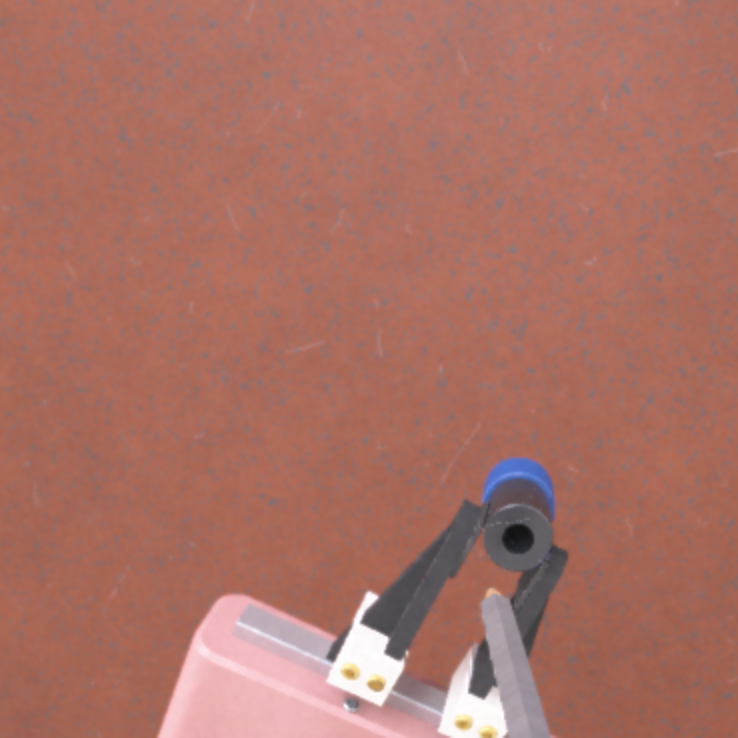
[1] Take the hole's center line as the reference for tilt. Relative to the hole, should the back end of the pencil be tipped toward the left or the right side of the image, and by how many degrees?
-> Toward the left side, 7 degrees
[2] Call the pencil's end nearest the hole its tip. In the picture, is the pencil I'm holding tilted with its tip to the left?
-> Yes
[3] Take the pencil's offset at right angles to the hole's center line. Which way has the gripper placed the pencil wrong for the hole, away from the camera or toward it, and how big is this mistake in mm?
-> Away from the camera, 8.0 mm.
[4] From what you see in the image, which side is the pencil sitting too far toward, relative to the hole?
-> The left
